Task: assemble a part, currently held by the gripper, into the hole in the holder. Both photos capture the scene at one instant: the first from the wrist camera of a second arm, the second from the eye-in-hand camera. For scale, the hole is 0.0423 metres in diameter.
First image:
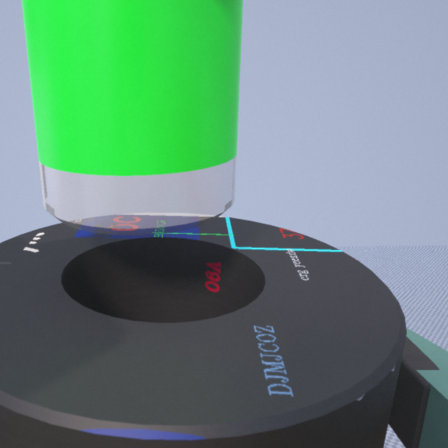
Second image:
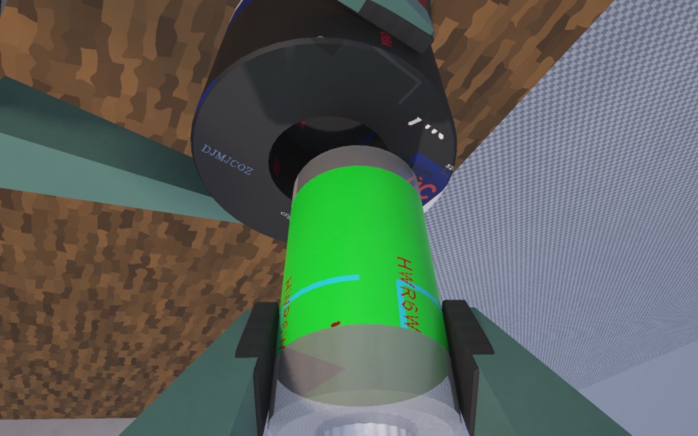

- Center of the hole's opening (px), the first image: (162, 271)
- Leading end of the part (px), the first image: (139, 205)
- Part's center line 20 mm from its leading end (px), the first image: (136, 110)
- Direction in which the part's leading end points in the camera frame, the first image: [0.03, 0.94, 0.35]
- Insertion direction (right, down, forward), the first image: [0.00, 0.94, 0.34]
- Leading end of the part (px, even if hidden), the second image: (356, 192)
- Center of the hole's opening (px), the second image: (330, 168)
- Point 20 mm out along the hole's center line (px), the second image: (329, 209)
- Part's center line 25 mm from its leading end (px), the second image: (358, 250)
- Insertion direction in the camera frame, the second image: [-0.01, -0.73, 0.68]
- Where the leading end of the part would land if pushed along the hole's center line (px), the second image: (355, 167)
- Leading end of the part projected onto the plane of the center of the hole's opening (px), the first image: (140, 258)
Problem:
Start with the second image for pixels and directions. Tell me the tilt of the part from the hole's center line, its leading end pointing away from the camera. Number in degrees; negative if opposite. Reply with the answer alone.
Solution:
1.6
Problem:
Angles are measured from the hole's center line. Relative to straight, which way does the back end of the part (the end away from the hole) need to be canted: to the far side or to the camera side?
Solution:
Far side
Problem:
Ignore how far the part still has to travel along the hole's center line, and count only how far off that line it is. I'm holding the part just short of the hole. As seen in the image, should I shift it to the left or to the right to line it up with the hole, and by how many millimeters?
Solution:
To the left, 8.7 mm
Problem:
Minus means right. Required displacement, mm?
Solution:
8.7 mm
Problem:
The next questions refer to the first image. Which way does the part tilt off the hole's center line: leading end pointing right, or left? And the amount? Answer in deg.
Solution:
Right, 1.3°
